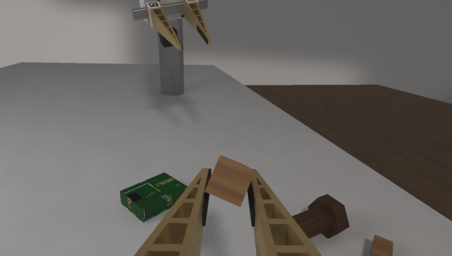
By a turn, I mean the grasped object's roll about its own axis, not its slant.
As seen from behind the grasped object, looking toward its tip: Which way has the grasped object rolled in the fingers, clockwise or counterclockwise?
Clockwise
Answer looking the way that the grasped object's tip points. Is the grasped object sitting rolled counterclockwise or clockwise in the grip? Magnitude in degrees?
Clockwise, 23 deg
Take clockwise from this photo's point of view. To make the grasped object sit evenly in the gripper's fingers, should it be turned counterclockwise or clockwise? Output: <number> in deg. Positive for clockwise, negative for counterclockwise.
-23
